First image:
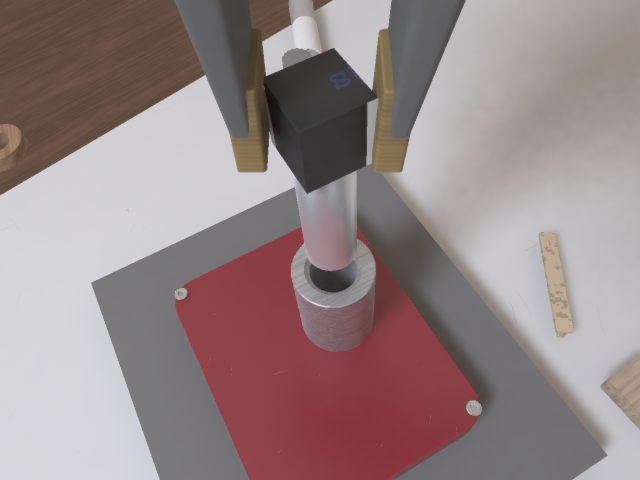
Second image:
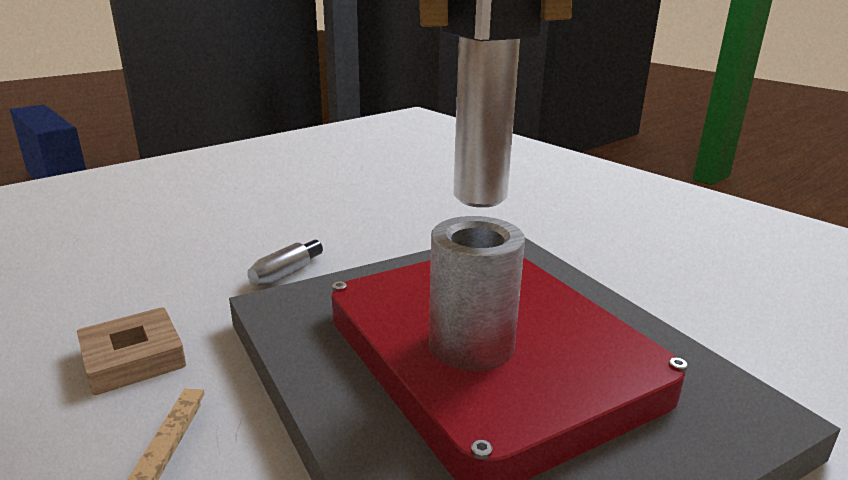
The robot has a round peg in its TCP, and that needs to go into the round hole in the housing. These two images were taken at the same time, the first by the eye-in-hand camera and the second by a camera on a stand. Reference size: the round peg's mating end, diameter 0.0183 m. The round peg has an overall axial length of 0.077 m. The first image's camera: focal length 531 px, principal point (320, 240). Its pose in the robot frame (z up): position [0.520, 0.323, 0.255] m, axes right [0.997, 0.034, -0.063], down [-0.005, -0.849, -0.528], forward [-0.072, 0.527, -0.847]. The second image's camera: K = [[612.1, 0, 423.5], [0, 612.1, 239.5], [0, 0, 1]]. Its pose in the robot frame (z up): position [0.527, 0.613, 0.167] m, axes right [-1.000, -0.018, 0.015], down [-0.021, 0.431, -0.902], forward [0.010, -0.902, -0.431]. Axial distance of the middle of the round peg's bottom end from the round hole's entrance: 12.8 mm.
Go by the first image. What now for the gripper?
It's lined up and straight, so slide it straight in.
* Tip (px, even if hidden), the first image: (331, 251)
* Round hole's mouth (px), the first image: (333, 268)
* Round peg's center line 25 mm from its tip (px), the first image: (328, 211)
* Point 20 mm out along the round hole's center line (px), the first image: (330, 240)
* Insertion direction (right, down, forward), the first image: [0.06, 0.53, 0.85]
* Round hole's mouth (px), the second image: (477, 233)
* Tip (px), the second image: (480, 199)
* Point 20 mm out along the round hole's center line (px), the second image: (481, 179)
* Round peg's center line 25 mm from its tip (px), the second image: (484, 126)
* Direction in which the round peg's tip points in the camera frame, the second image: [-0.01, 0.90, 0.43]
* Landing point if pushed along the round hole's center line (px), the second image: (478, 233)
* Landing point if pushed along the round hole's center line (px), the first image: (333, 268)
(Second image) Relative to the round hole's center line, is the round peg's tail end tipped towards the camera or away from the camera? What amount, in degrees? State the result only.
0°
